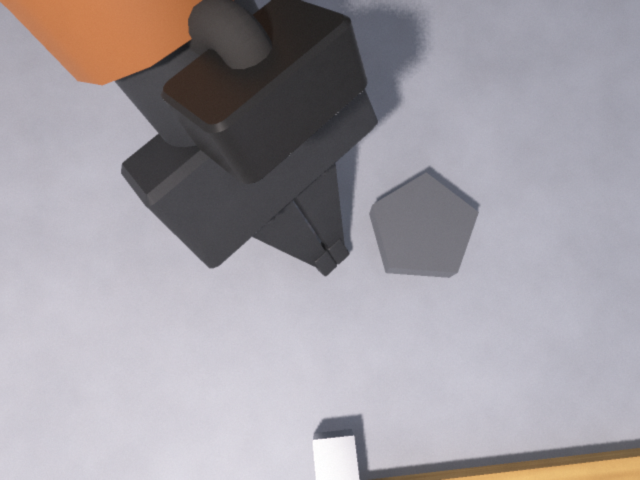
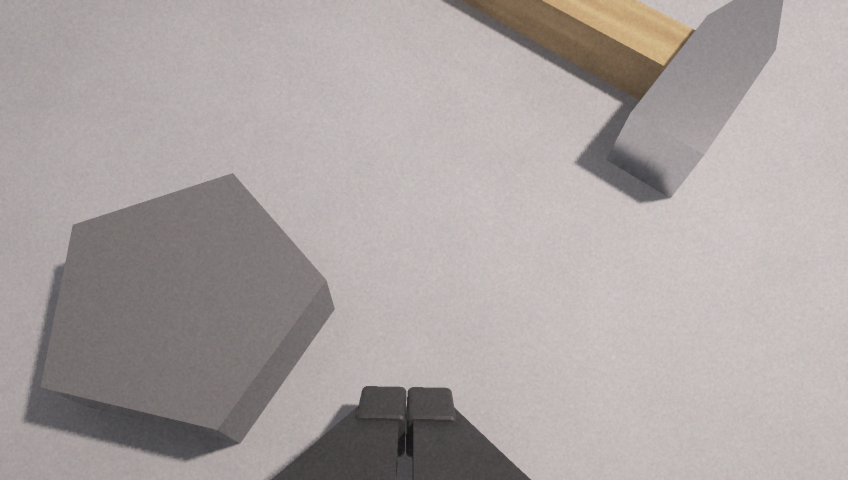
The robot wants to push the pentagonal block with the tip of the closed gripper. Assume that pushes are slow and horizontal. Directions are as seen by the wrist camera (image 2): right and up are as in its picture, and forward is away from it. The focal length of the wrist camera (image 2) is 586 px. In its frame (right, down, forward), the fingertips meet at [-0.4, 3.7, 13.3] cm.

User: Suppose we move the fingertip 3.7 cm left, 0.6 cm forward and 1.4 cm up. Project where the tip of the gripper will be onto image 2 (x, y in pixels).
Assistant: [249, 337]

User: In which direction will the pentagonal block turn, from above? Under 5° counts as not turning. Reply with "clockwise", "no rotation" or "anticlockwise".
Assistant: no rotation

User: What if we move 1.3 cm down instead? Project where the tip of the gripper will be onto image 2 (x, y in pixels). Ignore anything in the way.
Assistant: [406, 463]

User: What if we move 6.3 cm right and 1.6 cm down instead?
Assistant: [686, 474]

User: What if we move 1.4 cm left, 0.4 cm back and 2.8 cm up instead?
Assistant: [341, 281]
